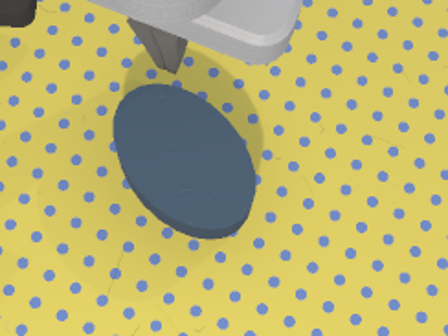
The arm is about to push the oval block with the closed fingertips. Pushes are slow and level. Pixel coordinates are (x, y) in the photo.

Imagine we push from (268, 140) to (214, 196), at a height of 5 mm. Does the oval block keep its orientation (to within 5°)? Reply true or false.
false
